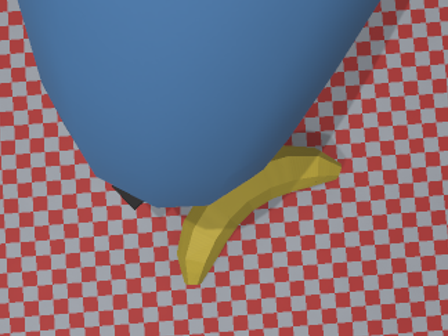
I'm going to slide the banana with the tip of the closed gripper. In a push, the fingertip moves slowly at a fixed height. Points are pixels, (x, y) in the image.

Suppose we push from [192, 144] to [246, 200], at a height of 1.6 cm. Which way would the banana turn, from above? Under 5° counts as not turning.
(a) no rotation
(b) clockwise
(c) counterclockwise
a
